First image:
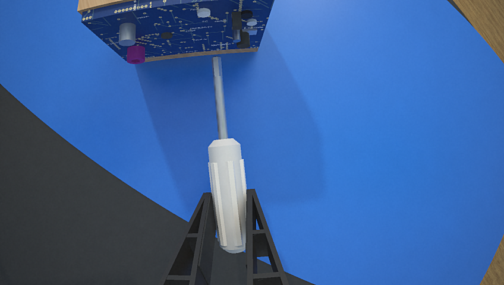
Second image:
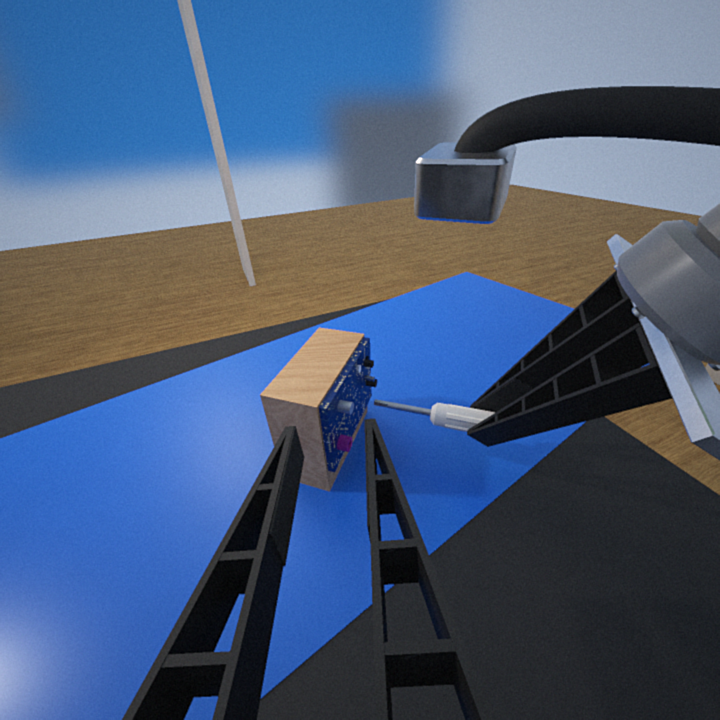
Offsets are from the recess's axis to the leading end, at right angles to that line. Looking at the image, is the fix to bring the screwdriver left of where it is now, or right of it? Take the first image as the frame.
The fix is to bring it left.
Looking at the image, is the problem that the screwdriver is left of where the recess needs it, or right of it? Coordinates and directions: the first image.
It's right of it.
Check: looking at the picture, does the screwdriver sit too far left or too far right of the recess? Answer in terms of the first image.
Too far right
